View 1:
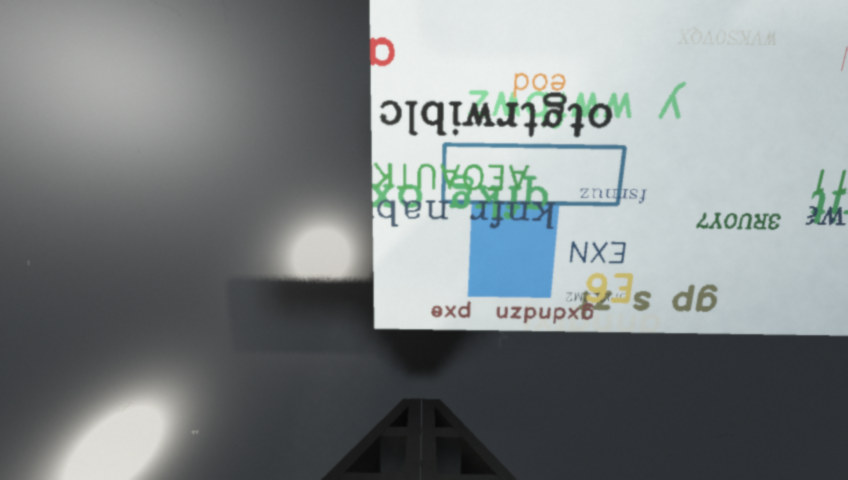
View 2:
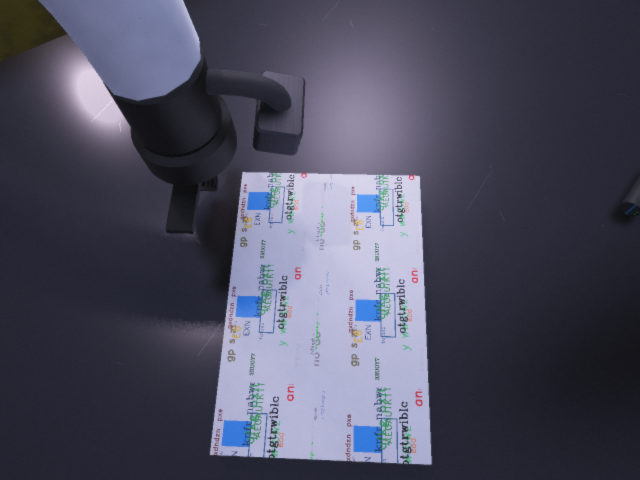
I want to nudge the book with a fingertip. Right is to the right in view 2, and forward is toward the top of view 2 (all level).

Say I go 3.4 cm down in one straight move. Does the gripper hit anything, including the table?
Yes
